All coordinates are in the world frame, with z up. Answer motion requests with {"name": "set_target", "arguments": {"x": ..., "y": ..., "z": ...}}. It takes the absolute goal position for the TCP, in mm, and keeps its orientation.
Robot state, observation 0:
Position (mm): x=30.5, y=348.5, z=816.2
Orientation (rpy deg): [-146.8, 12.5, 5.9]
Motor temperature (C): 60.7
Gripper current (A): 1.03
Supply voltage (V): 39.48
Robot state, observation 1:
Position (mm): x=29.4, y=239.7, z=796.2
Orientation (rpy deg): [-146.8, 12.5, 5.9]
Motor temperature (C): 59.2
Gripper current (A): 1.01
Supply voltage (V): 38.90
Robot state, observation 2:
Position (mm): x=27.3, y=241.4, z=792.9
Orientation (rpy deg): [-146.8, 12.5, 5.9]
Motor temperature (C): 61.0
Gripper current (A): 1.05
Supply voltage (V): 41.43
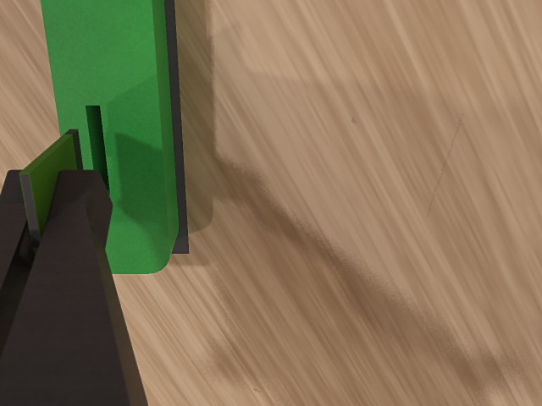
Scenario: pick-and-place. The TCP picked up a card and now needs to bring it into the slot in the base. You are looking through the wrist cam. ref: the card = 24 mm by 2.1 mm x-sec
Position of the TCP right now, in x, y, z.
x=27.3, y=241.4, z=792.9
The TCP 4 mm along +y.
{"name": "set_target", "arguments": {"x": 27.3, "y": 245.4, "z": 792.9}}
